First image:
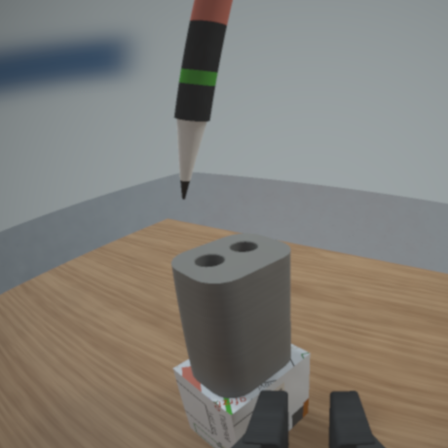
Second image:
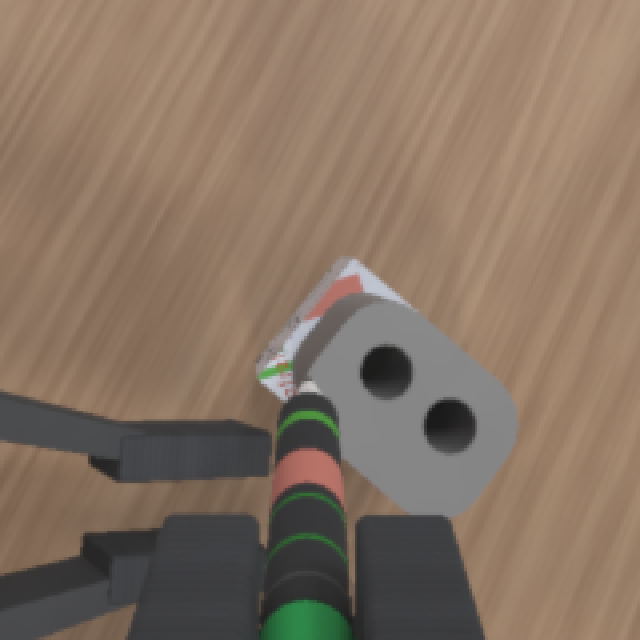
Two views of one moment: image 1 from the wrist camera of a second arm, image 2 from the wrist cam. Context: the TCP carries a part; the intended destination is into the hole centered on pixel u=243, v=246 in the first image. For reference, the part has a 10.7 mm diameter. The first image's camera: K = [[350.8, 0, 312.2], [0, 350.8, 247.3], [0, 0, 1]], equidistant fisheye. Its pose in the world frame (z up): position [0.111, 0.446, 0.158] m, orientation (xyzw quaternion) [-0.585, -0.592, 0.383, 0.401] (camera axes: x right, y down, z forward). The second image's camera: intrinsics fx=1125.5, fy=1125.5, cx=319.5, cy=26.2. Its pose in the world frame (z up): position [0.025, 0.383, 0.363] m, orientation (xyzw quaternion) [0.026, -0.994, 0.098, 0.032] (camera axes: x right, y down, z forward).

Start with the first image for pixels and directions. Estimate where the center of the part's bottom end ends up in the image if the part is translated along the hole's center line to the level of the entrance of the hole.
(193, 283)

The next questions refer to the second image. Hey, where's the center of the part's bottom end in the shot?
(308, 379)

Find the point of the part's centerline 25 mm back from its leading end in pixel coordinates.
(308, 422)

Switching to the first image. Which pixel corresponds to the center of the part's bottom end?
(183, 198)

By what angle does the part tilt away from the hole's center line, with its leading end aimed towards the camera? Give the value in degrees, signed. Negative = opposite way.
-6

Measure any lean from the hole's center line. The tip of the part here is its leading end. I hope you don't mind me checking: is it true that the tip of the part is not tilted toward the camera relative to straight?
Yes

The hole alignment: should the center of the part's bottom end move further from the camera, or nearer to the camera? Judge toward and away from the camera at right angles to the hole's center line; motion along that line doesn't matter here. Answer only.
further

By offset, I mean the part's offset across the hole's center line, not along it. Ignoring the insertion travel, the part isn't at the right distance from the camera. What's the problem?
It's too close to the camera.

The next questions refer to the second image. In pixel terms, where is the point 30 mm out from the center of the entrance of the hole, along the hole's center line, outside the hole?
(477, 449)

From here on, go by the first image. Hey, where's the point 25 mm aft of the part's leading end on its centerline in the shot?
(192, 118)

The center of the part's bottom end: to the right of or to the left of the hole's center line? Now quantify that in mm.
20.5 mm left

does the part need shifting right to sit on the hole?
yes

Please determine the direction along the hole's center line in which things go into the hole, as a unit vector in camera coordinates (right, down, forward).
[-0.03, 0.92, 0.39]

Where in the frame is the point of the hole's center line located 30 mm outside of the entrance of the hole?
(241, 175)

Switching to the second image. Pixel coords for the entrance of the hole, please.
(449, 426)

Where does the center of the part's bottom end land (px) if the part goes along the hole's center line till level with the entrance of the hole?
(300, 364)

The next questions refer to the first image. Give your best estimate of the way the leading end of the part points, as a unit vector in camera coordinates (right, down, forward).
[-0.21, 0.88, 0.42]

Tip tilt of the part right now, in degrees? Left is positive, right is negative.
+9°

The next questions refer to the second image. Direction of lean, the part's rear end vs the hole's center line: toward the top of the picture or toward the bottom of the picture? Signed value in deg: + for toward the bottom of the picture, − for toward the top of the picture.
10

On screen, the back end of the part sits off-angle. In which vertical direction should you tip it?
Up

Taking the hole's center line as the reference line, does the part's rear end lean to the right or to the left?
left

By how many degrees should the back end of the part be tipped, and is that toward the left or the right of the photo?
3°, toward the right.
